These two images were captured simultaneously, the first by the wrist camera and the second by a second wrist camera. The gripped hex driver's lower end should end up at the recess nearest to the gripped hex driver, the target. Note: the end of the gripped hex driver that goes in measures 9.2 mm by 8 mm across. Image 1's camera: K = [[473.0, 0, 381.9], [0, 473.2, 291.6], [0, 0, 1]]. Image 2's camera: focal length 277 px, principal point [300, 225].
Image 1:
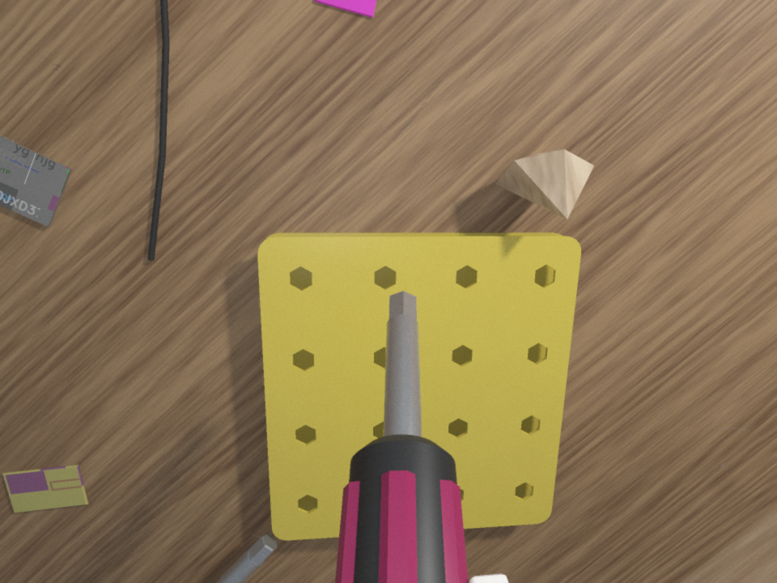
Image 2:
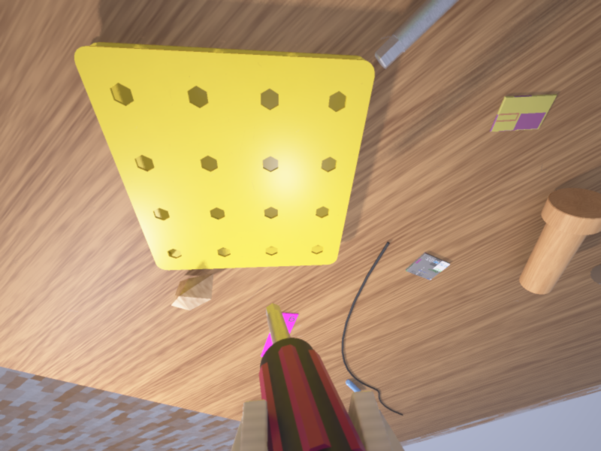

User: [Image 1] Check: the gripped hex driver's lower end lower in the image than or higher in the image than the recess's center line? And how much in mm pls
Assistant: 3.1 mm higher

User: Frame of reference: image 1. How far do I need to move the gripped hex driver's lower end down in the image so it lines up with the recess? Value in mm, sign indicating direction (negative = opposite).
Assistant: 3.1

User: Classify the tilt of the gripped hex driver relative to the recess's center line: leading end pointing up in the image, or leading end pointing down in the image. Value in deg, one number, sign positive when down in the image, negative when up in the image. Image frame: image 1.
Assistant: -31

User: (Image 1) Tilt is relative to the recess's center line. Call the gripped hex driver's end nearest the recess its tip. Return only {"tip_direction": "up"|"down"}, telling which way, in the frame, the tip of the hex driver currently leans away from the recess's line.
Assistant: {"tip_direction": "up"}

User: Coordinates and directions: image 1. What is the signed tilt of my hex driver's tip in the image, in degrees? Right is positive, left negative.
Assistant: 7°

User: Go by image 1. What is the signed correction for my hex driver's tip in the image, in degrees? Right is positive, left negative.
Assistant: -7°
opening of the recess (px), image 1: [385, 277]
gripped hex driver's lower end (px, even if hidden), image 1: [402, 300]
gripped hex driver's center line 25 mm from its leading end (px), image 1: [402, 367]
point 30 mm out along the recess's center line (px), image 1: [394, 296]
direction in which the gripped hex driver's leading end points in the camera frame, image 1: [0.03, -0.71, 0.70]
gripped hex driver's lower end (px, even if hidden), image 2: [272, 309]
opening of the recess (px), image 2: [271, 251]
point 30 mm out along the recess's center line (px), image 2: [272, 284]
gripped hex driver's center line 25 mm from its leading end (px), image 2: [279, 331]
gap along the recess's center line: 46.3 mm
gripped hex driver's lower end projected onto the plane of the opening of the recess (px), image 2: [271, 254]
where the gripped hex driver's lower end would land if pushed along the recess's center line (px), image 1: [385, 270]
